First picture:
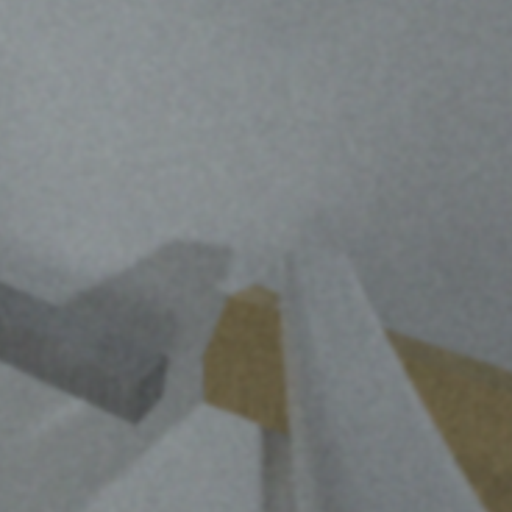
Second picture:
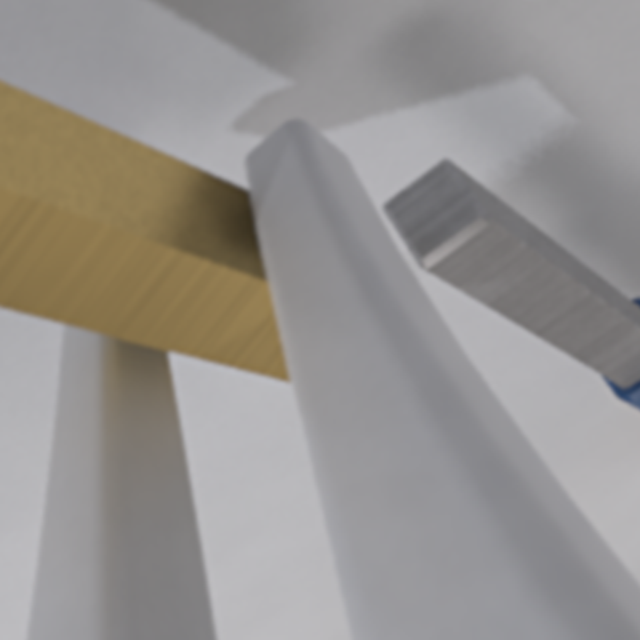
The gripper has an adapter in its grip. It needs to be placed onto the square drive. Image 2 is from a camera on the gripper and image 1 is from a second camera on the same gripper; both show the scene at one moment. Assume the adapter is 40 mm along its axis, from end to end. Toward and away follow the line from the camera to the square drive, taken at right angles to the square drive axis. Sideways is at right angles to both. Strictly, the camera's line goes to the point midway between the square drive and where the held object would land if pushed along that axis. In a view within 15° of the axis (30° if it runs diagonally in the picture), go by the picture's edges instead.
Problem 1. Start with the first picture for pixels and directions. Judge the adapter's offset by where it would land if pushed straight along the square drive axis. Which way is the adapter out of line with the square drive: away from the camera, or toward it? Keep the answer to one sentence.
It is out of line toward the camera.
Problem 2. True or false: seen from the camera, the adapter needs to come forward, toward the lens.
False
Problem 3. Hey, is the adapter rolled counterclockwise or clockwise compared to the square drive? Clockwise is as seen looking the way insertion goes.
Counterclockwise
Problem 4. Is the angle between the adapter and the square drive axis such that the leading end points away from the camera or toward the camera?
Away
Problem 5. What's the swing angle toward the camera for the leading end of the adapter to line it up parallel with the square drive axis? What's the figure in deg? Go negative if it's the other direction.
2
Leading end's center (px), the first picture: [227, 341]
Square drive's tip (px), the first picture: [154, 391]
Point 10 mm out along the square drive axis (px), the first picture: [235, 427]
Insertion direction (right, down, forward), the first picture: [-0.88, -0.35, 0.31]
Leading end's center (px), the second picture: [271, 295]
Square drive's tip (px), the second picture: [432, 211]
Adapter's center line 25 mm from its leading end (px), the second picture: [47, 218]
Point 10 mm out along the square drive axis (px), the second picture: [375, 172]
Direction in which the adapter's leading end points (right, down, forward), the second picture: [0.64, 0.28, 0.72]
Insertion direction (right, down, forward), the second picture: [0.60, 0.32, 0.73]
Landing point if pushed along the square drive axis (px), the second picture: [319, 317]
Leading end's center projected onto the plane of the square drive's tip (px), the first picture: [161, 313]
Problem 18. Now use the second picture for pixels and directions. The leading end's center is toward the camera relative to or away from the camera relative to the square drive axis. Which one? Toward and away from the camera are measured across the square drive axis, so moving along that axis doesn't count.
Away
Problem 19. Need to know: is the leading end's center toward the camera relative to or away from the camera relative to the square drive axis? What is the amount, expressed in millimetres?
Away, 4 mm
